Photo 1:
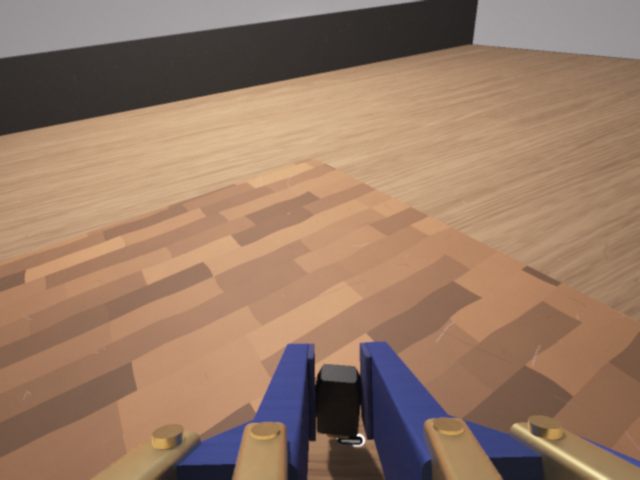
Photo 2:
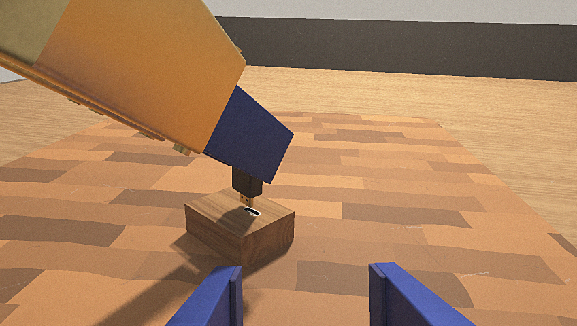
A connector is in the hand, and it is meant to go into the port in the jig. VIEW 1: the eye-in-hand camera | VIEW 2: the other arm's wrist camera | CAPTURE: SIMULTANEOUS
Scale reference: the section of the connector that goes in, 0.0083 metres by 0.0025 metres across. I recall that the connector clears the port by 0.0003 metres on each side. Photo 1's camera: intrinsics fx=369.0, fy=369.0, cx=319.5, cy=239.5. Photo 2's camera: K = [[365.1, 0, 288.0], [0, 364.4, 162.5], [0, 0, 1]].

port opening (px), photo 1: (350, 440)
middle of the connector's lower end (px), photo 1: (337, 434)
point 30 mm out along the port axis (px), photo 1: (346, 390)
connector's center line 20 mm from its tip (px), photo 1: (338, 403)
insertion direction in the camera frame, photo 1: [0.09, 0.82, 0.56]
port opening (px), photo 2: (251, 211)
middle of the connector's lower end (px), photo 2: (246, 203)
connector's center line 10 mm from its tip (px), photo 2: (247, 185)
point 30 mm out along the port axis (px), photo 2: (250, 149)
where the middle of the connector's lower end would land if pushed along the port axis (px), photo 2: (246, 207)
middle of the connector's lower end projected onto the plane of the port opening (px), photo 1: (337, 437)
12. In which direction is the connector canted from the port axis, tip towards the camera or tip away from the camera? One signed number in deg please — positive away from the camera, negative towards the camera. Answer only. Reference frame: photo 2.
4
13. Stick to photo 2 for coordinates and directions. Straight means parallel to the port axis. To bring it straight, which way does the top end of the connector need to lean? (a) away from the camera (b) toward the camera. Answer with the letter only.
a
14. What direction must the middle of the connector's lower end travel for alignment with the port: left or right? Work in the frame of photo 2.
right
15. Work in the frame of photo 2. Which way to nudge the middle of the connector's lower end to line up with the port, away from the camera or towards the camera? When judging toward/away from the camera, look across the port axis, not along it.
towards
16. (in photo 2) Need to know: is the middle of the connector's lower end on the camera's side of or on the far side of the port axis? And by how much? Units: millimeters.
3.9 mm to the far side
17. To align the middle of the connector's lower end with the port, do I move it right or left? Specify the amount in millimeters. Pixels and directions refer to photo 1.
4.4 mm right
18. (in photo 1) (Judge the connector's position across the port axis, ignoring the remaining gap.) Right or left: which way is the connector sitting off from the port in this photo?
left
